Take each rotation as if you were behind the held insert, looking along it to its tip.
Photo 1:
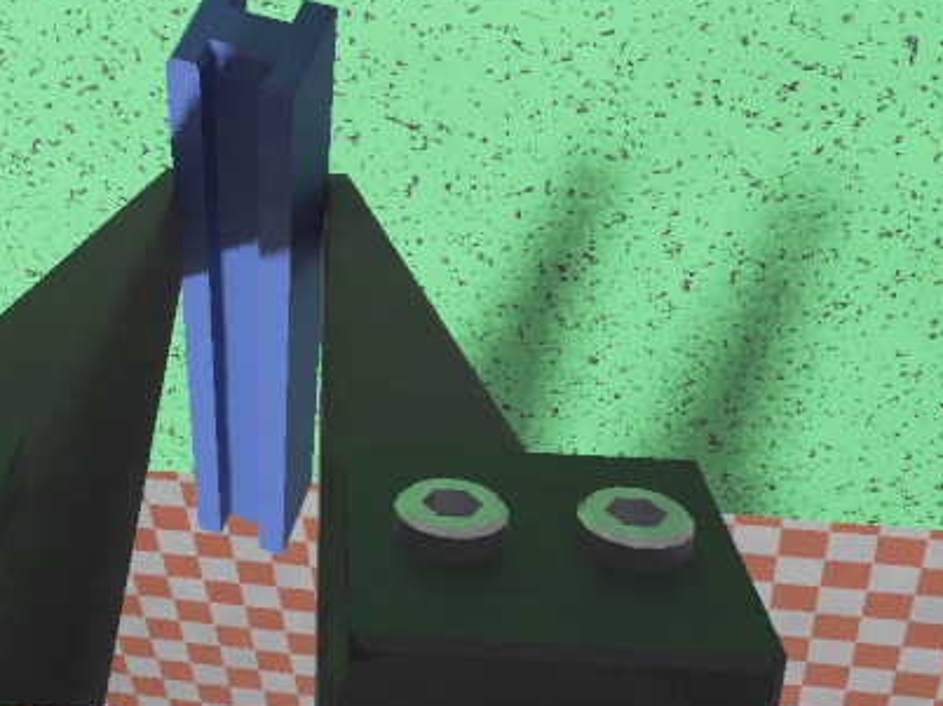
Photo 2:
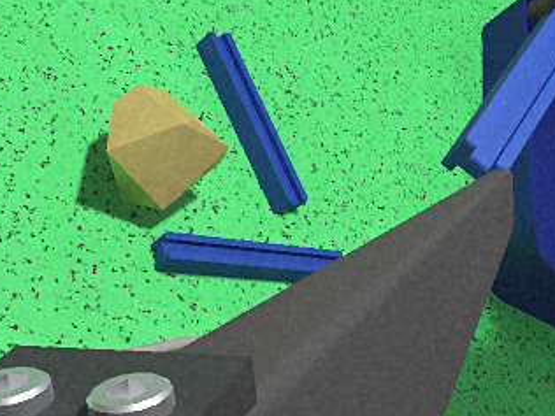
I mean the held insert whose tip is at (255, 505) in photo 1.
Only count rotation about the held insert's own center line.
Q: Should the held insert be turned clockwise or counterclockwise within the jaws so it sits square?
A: Counterclockwise
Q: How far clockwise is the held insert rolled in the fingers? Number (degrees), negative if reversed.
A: 17
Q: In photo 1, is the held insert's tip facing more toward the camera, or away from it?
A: Away
